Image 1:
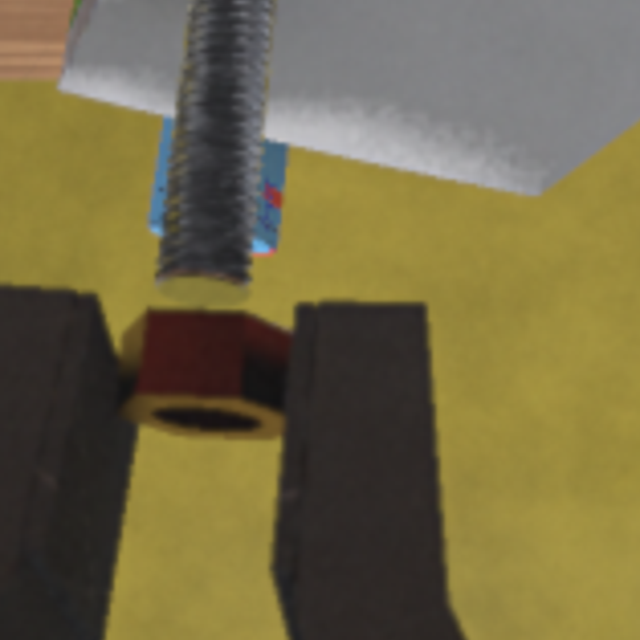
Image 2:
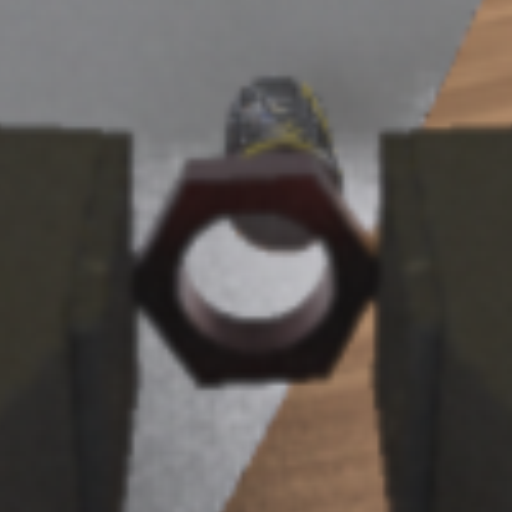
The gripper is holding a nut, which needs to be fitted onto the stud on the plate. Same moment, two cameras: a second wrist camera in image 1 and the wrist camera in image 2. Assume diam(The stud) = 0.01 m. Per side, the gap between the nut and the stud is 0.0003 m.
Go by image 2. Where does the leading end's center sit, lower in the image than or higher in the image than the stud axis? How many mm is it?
3 mm lower
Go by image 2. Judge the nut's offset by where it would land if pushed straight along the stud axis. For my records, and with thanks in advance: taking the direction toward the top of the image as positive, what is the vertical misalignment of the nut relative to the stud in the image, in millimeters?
-3 mm
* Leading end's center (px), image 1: (214, 334)
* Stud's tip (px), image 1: (202, 292)
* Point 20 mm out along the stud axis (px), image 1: (185, 488)
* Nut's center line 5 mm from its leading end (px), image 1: (210, 384)
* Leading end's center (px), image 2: (255, 254)
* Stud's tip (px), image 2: (283, 198)
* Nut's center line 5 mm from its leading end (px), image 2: (255, 270)
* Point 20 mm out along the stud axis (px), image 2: (289, 261)
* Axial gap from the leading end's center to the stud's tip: 5 mm
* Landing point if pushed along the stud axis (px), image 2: (255, 237)
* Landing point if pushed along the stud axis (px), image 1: (219, 282)
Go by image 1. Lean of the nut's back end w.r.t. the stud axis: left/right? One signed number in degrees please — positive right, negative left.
0
